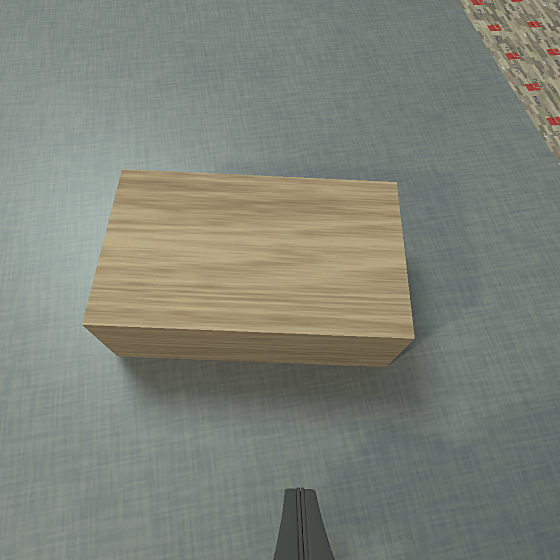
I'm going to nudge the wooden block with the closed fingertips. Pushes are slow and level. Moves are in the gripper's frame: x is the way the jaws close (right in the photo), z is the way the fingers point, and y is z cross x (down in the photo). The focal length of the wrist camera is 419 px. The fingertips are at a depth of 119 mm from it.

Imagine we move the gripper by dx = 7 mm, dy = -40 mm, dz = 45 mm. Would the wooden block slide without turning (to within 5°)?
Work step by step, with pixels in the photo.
The push goes from (299, 496) to (319, 302).
In the photo, it goes mostly up.
The center of mass is at (256, 269). Projected to the push's height, it's at (255, 258).
The push's line passes right of the center of mass.
Pushing up, right of the center of mass, turns it counterclockwise.
Answer: No

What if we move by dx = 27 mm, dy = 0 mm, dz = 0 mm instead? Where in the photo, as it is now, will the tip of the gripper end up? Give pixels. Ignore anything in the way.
(394, 498)

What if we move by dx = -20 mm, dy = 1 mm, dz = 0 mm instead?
(228, 497)
